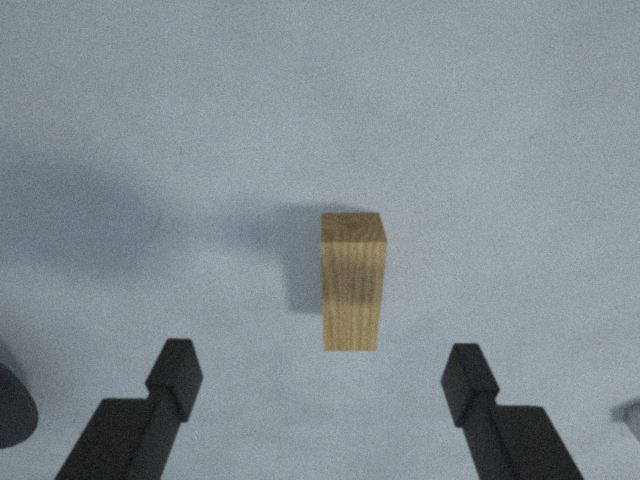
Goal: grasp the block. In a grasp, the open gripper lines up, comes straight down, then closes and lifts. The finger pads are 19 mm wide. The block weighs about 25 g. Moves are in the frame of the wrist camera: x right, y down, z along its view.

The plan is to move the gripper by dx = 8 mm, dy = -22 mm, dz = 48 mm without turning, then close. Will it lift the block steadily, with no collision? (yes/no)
yes
